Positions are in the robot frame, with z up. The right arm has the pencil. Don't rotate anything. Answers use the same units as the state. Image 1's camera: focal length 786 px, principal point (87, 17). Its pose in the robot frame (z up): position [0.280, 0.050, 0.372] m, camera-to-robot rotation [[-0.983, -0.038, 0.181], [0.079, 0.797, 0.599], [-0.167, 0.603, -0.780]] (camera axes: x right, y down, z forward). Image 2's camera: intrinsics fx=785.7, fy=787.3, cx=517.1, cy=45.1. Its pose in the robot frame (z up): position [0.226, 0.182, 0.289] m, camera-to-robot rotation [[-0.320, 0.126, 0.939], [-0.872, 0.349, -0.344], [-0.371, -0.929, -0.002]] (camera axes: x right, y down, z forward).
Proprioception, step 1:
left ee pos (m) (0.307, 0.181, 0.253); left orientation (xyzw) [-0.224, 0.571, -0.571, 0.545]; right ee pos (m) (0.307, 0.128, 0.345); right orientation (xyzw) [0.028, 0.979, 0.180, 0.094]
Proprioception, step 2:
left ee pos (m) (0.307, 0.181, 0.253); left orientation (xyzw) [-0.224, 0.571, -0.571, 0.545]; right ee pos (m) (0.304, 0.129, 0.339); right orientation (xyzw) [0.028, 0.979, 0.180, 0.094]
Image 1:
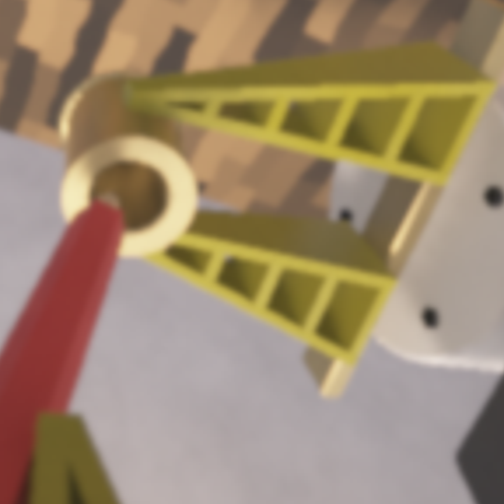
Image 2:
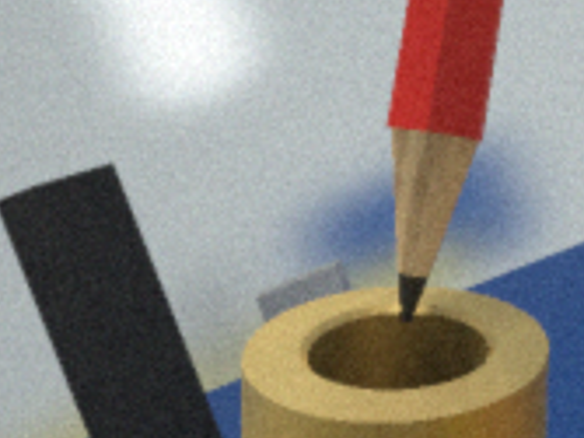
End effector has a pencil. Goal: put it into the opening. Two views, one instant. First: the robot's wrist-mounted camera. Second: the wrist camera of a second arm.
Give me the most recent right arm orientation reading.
[0.028, 0.979, 0.180, 0.094]
